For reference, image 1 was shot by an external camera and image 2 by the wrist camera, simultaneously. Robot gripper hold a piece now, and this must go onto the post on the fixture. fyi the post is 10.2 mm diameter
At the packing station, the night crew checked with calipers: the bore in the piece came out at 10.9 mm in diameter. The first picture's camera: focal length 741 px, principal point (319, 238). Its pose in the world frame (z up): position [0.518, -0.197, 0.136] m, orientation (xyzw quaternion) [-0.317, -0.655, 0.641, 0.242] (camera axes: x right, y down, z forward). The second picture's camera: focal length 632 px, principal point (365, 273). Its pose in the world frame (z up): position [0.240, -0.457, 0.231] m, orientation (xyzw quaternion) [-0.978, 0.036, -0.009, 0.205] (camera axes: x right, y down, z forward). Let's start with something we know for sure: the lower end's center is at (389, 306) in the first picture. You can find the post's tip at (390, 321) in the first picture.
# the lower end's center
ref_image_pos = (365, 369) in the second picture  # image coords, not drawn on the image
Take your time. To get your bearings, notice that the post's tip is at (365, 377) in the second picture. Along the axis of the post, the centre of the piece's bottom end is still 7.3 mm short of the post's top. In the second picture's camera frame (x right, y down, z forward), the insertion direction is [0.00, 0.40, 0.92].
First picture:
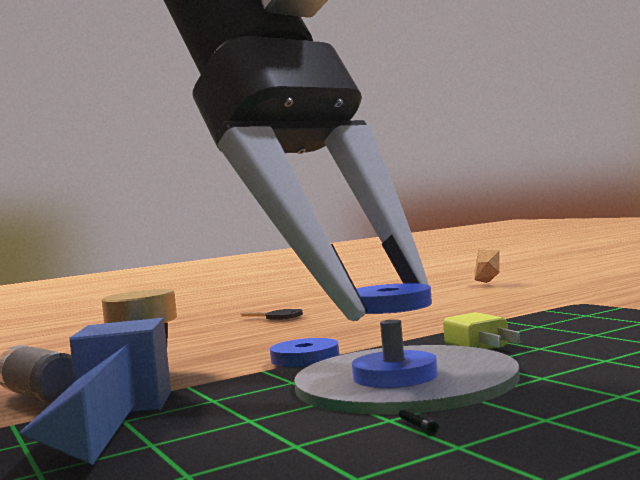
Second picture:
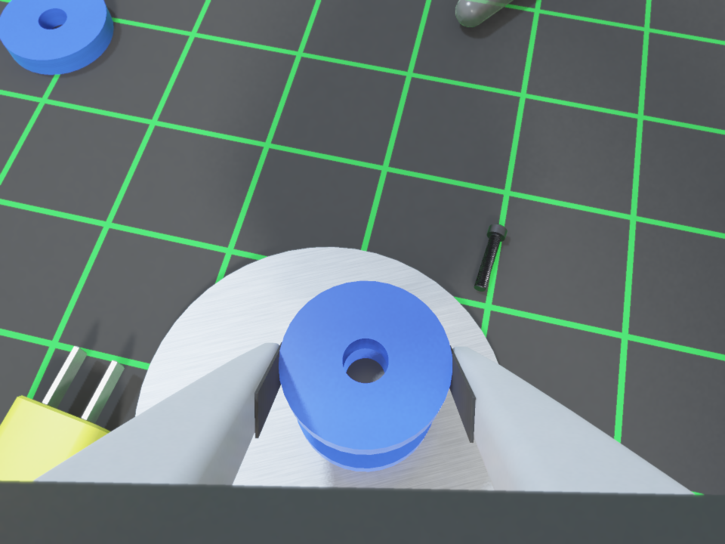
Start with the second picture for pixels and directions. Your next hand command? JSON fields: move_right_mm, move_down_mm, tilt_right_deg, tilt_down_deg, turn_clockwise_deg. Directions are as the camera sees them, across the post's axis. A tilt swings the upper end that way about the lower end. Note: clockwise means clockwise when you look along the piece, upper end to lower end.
{"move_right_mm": -0.1, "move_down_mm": 0.0, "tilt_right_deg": 0, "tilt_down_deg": 0, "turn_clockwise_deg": 0}
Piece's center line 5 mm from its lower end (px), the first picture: (388, 296)
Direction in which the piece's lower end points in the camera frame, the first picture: [0.09, 0.99, 0.06]
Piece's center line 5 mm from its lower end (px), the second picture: (365, 364)
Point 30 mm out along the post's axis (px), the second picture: (365, 341)
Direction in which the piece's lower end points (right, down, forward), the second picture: [0.00, 0.40, 0.91]
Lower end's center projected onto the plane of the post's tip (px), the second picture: (365, 377)
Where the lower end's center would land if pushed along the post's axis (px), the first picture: (390, 321)
